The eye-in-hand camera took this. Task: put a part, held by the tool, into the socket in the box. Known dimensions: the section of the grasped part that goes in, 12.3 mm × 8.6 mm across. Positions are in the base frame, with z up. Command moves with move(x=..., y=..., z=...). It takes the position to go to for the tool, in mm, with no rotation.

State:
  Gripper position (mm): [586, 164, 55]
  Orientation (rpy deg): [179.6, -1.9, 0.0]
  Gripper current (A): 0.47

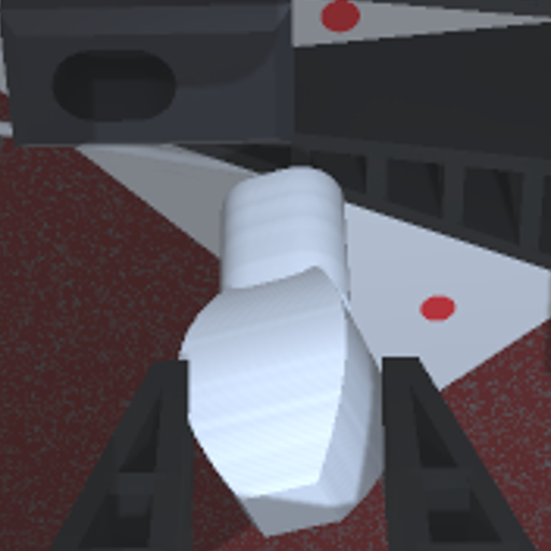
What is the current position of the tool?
[586, 164, 55]
